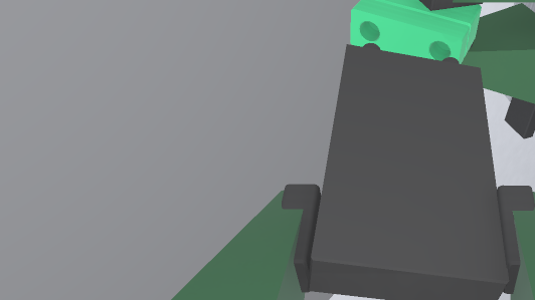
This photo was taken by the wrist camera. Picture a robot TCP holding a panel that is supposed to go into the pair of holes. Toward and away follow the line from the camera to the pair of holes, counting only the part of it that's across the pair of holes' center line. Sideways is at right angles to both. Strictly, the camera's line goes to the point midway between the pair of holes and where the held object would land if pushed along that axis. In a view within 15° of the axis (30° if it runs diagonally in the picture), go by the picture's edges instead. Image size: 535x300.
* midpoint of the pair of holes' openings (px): [403, 41]
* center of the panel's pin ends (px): [410, 57]
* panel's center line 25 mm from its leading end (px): [409, 114]
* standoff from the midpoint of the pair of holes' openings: 10.3 mm
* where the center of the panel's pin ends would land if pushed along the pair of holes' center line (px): [422, 39]
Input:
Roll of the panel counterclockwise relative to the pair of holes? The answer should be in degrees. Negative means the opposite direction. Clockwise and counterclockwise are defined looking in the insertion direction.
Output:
-6
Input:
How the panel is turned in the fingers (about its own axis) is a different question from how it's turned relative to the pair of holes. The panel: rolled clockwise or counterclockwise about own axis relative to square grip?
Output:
clockwise
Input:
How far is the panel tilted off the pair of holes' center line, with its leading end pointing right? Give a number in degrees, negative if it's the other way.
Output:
-18
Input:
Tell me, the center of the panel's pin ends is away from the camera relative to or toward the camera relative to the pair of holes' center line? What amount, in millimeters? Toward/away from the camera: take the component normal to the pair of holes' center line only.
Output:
4.4 mm toward
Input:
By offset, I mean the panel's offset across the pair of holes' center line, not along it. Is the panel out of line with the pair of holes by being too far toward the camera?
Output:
Yes
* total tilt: 19°
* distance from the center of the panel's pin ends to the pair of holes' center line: 6.1 mm
